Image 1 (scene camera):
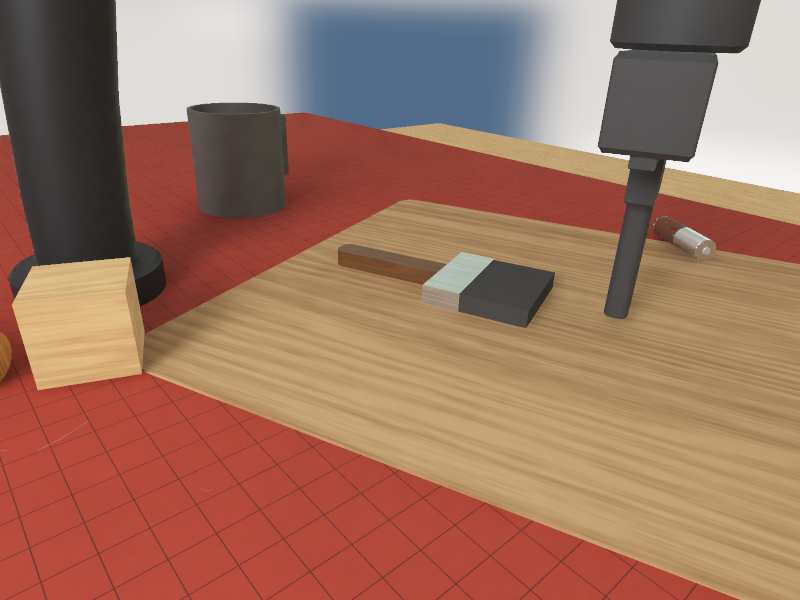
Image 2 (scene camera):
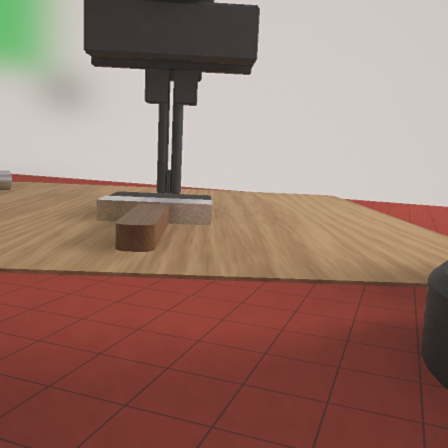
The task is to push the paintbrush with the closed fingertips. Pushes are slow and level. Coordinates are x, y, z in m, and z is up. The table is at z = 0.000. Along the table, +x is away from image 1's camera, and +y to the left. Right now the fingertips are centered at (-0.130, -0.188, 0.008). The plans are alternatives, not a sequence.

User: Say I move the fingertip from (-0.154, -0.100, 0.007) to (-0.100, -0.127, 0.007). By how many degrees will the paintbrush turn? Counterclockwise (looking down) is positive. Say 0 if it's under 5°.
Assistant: 25

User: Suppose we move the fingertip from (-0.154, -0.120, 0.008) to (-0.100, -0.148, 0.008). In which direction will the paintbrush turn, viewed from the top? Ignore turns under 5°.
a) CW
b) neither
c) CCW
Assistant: c

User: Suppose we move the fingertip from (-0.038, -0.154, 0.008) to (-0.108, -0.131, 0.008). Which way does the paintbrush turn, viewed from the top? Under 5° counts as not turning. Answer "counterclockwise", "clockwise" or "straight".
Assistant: clockwise

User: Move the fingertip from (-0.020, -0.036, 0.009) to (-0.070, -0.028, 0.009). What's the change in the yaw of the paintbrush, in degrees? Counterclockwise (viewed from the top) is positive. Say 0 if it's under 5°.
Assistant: 23

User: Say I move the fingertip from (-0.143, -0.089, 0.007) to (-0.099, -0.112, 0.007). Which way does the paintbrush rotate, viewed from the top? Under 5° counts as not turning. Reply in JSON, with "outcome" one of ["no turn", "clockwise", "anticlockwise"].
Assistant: {"outcome": "anticlockwise"}

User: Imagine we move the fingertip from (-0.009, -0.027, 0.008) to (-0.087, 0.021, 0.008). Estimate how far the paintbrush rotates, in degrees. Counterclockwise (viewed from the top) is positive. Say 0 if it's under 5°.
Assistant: 22

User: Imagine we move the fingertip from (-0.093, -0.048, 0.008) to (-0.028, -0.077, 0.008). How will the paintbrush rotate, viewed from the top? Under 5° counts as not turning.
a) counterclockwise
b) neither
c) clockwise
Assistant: c

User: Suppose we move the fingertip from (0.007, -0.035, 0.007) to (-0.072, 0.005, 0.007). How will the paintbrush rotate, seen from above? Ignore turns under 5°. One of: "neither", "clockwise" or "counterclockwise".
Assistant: counterclockwise

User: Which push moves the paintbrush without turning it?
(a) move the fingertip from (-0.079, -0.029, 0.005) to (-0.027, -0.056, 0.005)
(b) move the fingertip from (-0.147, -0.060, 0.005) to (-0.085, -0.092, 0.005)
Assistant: (b)

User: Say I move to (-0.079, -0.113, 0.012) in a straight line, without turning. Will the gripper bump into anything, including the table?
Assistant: Yes.

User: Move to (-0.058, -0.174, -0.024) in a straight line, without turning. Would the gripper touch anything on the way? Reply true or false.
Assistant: true
